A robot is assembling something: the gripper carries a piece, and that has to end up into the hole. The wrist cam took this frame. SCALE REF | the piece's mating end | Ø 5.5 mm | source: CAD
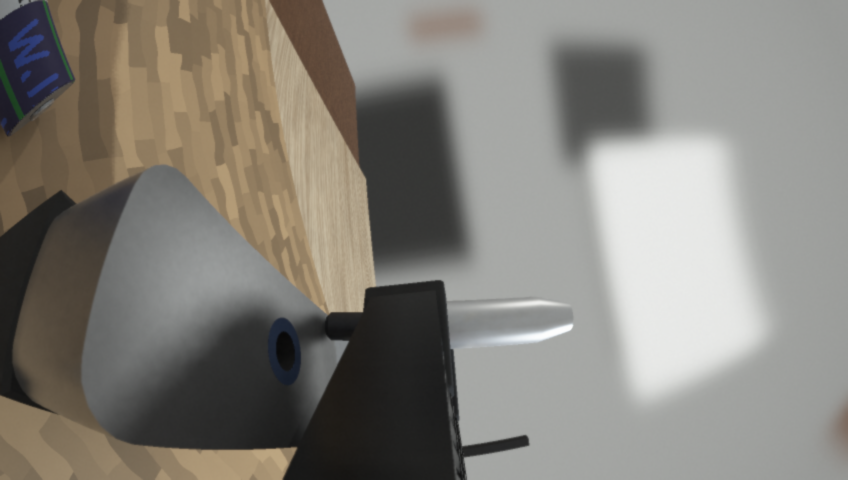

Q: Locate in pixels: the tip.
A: (327, 326)
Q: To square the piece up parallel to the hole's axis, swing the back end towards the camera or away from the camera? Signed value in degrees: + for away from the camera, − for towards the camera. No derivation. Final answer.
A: -6
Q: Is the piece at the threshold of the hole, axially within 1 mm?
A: yes
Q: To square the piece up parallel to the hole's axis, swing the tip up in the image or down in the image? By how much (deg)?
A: down, 6°
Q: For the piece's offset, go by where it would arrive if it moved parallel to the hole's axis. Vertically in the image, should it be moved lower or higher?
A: Lower
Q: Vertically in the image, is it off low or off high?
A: High
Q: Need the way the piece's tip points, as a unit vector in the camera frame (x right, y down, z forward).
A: [-1.00, 0.02, -0.03]
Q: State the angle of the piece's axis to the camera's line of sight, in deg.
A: 75°
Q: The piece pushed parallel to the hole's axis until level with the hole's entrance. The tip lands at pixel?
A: (325, 326)
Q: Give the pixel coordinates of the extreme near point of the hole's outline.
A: (275, 352)
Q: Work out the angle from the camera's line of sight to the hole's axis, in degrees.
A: 61°
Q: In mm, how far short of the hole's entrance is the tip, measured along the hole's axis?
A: 0 mm
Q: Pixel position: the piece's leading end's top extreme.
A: (327, 316)
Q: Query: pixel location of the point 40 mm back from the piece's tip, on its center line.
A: (534, 319)
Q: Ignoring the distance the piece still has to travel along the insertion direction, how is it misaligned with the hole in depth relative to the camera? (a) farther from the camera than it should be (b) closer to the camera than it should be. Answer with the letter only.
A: a
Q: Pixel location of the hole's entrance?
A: (285, 351)
